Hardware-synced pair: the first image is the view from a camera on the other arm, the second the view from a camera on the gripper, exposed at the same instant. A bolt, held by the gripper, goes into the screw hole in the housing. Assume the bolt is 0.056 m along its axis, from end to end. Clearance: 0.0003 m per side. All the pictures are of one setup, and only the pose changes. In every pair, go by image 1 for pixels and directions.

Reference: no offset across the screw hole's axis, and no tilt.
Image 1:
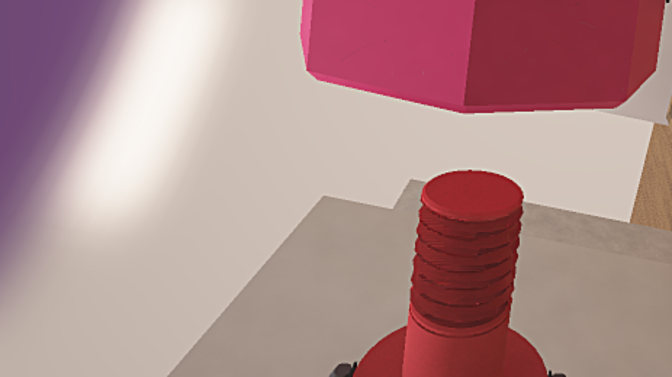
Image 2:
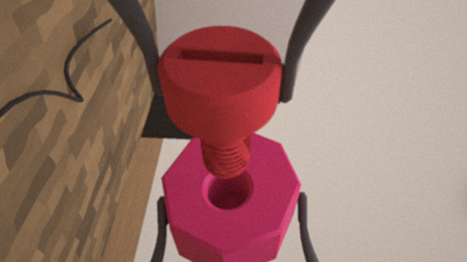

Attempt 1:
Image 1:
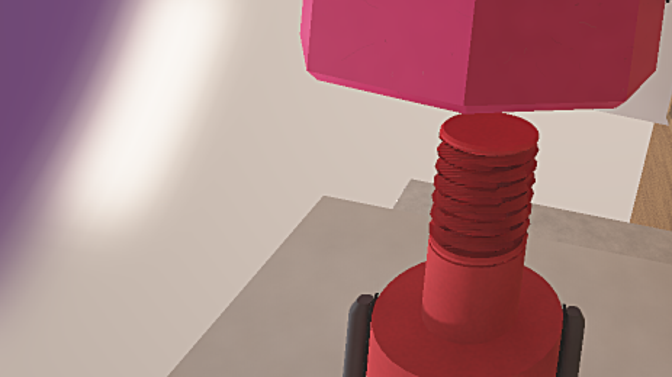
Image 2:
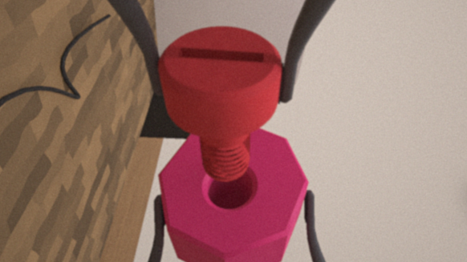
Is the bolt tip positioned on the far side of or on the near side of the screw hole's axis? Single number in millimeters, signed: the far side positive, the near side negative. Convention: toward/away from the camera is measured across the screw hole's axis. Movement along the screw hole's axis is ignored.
3
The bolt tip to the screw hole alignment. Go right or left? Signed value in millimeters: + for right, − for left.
-2
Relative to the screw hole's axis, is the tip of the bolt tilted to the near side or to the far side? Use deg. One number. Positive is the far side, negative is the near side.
-3

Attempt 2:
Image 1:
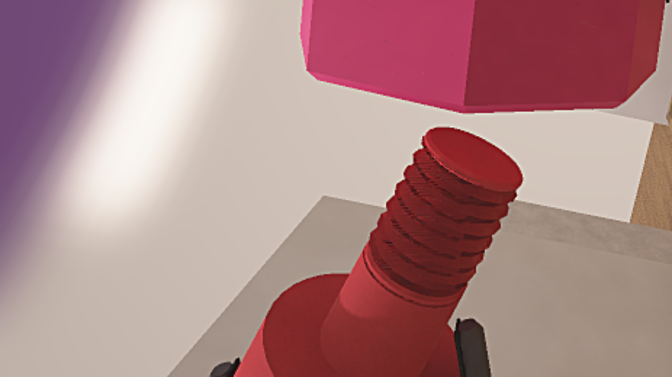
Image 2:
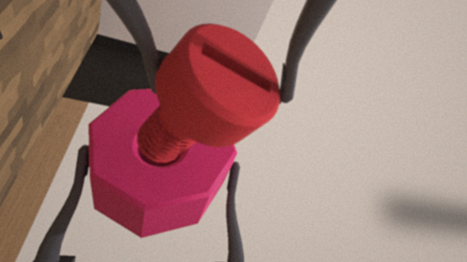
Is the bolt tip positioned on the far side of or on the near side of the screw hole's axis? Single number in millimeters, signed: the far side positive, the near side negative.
-7
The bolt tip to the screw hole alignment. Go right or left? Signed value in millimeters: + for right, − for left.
0
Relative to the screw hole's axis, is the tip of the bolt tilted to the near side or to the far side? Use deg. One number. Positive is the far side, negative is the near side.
1

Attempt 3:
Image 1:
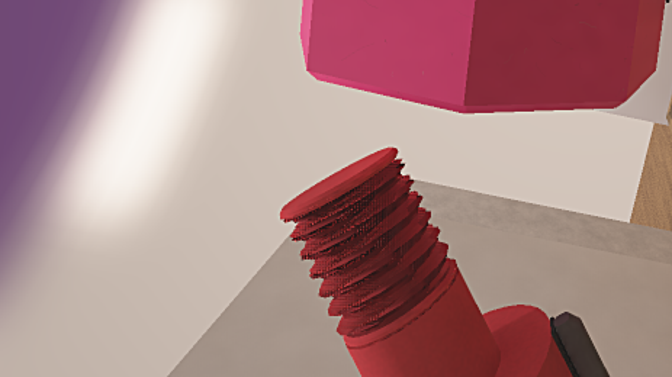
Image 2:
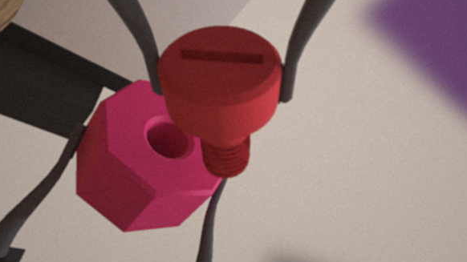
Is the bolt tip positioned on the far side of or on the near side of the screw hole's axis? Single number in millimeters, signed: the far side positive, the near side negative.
-11
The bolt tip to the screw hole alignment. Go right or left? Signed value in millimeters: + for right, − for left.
23
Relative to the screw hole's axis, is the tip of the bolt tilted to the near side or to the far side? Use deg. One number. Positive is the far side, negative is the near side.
13
